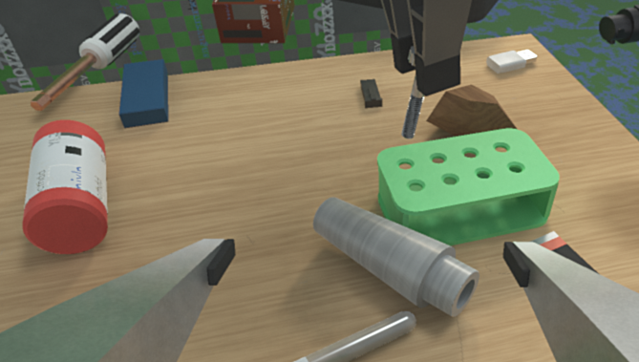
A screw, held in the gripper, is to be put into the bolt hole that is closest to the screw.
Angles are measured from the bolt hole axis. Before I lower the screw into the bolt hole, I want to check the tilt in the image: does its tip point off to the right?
No
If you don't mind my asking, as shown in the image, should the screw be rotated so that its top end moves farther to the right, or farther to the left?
Its top end should move 10° farther to the left.
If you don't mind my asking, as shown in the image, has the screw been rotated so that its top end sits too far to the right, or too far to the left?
Its top end sits 10° too far to the right.
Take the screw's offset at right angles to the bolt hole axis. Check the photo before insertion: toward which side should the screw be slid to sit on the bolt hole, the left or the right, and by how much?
The right, 5 mm
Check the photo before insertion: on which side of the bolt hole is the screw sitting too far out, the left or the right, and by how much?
The left, 5 mm
